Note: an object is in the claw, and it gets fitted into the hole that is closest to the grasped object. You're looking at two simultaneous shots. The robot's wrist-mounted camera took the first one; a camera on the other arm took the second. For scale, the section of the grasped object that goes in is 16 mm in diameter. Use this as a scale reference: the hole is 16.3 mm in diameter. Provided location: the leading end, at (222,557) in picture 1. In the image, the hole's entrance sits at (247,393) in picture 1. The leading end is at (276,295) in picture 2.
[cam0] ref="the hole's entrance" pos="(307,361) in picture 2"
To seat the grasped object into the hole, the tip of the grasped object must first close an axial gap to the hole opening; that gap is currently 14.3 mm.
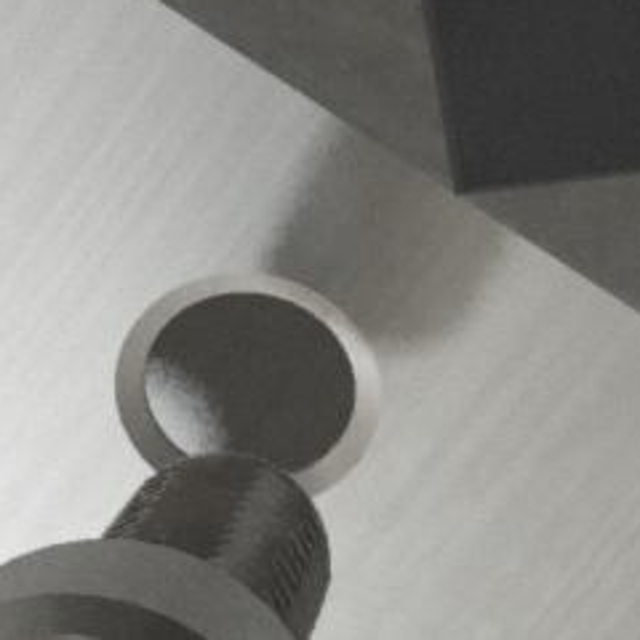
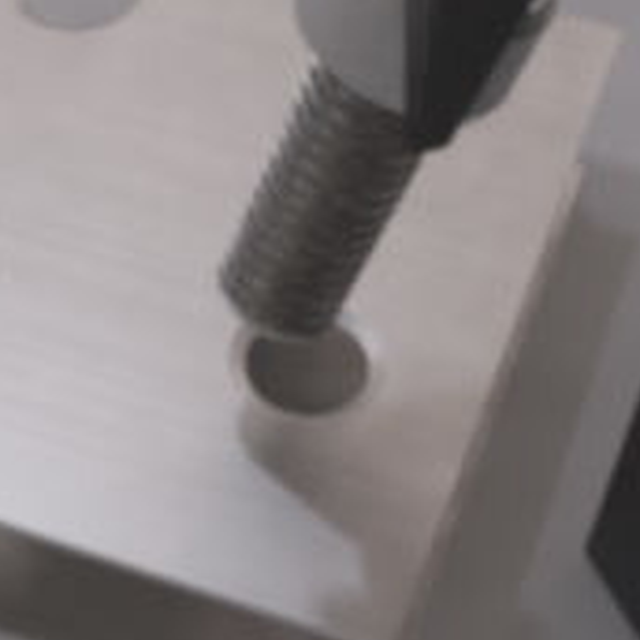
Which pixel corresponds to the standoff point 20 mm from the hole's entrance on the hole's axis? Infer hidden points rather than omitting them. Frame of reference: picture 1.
(203,540)
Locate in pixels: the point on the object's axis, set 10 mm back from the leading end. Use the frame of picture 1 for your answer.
(198,599)
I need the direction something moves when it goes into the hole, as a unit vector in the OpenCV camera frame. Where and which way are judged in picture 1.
[0.01, -0.32, 0.95]
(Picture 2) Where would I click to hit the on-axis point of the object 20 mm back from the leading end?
(336,174)
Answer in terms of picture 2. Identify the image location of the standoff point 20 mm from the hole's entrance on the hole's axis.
(319,254)
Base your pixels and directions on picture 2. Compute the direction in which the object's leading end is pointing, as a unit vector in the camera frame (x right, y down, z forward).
[-0.29, 0.57, 0.77]
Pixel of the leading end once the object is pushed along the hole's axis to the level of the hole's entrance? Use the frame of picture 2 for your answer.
(269,369)
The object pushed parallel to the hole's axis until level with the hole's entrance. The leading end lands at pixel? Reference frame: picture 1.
(253,451)
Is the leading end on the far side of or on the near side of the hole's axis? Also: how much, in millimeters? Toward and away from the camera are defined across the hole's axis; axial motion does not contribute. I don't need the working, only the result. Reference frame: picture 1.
5 mm to the far side
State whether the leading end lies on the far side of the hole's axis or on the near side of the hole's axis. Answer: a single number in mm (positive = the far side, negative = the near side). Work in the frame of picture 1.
5
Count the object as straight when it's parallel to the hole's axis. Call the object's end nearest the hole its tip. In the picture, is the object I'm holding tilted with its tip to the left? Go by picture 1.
No
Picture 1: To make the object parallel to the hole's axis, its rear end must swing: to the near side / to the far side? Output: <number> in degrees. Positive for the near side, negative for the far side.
-17
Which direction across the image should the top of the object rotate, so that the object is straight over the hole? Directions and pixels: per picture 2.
Left
